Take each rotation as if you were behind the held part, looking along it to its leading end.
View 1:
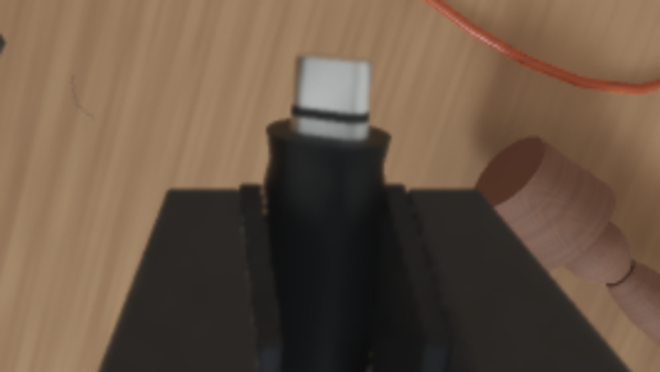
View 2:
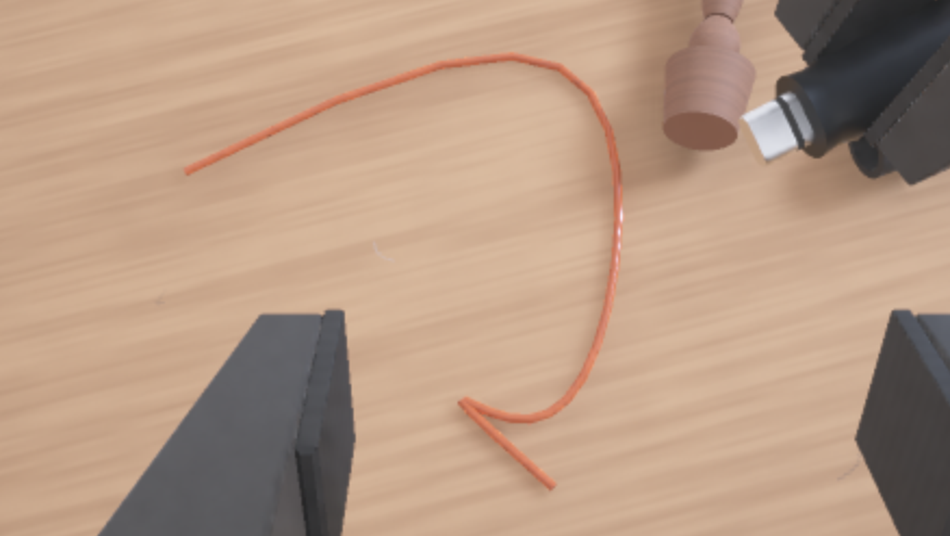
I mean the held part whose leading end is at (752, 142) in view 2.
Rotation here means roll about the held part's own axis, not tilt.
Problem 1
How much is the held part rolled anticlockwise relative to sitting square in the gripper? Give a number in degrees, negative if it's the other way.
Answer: +23
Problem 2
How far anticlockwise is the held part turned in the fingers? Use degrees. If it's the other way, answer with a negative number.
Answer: +23
